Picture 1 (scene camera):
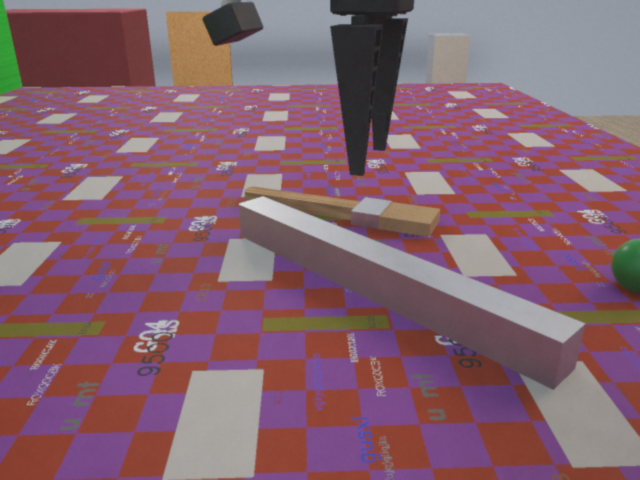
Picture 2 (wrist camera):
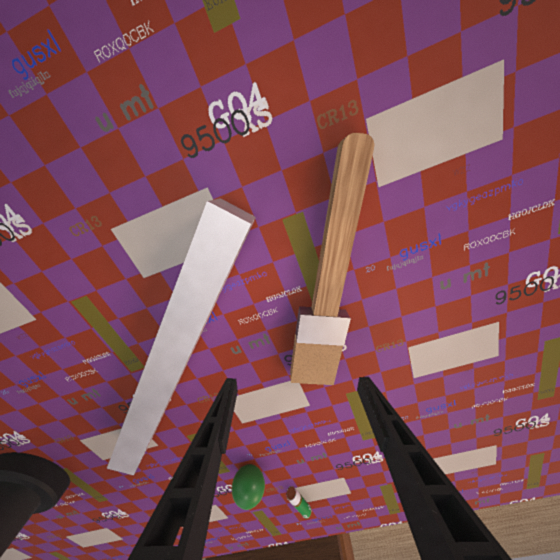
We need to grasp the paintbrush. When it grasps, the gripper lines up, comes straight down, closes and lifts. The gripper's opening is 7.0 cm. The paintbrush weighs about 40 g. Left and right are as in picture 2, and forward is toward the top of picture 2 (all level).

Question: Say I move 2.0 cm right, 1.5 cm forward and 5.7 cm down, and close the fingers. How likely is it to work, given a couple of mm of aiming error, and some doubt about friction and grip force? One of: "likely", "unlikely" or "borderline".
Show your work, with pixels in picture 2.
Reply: Open fingertips: (273, 311) and (361, 310)
Their height above the table: 0.5 cm
Way in: clear.
The fingers overlap it by 0.8 cm from their tips.
Width at the pads: 3.8 cm
Once gripped, the pads press on it head-on.
Weight: about 40 g
Center of mass: (325, 304), 0.8 cm horizontally from the middle of where it's gripped
The pads can hold that.
Answer: likely

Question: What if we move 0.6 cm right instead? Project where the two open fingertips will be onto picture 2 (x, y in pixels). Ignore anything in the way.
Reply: (248, 384) and (368, 383)

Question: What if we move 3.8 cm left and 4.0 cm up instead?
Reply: (127, 467) and (298, 465)

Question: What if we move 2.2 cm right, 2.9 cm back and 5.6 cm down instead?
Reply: (276, 355) and (356, 354)

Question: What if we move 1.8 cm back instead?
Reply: (239, 406) and (353, 404)

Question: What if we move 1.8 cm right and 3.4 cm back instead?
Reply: (269, 423) and (378, 422)
